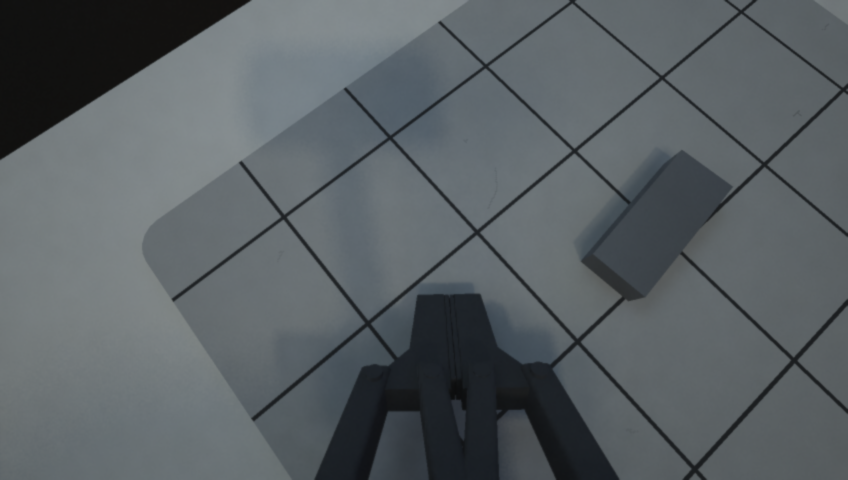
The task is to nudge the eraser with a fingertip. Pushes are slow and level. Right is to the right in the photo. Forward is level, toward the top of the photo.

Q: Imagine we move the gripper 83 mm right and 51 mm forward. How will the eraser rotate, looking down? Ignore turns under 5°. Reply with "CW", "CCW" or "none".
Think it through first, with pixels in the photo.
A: The push goes from (448, 304) to (667, 166).
In the photo, it goes mostly right.
The center of mass is at (655, 224).
The push's line passes above the center of mass.
Pushing right, above the center of mass, turns it clockwise.
Answer: CW
